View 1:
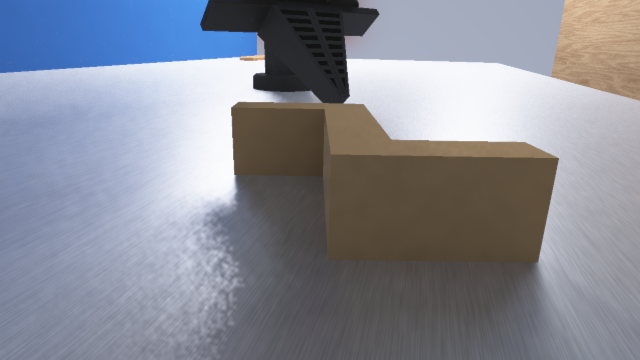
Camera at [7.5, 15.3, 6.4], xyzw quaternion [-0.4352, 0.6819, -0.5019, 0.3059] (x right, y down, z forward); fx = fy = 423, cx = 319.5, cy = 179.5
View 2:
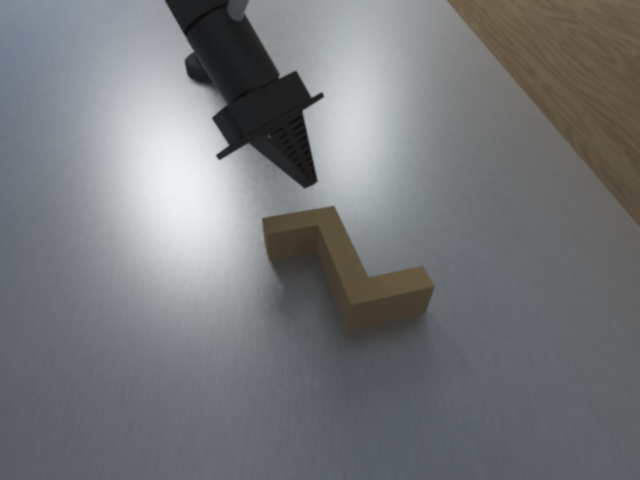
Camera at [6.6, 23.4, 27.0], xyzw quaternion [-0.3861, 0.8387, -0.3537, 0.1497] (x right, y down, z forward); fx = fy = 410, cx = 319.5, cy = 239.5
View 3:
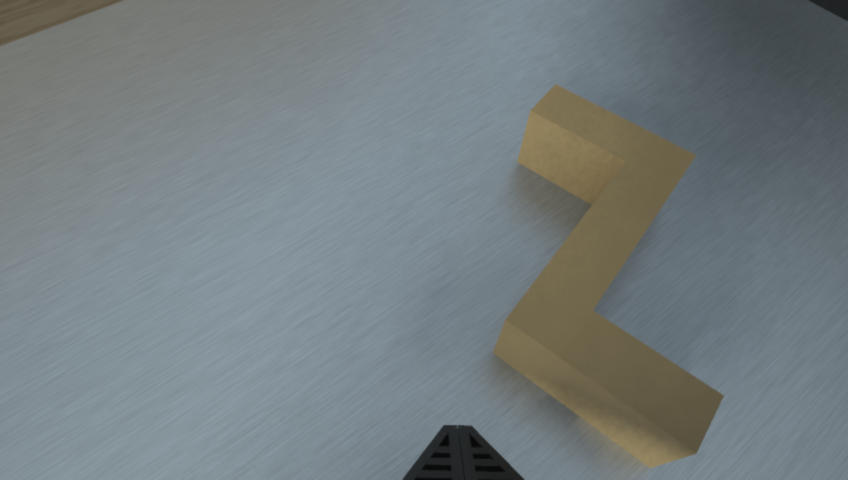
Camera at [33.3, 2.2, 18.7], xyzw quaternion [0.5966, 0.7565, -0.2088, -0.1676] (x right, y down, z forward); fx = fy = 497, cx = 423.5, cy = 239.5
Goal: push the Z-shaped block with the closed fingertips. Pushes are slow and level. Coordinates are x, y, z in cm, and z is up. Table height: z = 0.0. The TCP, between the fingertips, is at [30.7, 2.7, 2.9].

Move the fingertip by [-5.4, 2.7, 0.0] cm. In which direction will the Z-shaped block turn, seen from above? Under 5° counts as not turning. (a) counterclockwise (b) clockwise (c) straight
c

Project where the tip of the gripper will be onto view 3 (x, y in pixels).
[563, 303]

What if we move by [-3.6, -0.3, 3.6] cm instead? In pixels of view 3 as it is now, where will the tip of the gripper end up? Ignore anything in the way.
[481, 286]

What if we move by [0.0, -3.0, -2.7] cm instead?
[369, 436]

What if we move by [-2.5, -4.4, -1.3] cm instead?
[347, 346]

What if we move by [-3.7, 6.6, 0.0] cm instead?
[681, 378]

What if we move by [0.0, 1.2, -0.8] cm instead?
[495, 459]
